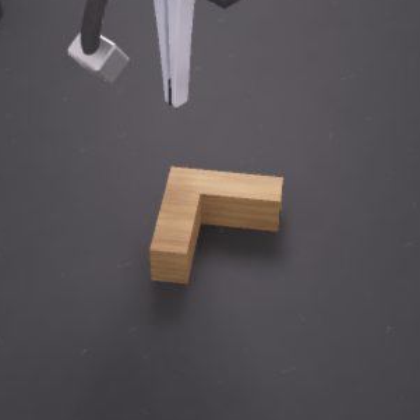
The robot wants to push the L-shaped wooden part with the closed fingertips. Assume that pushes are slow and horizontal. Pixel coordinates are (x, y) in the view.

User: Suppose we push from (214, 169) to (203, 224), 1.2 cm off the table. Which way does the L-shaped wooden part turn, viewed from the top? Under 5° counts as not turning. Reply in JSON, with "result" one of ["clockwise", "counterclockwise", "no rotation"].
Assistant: {"result": "no rotation"}
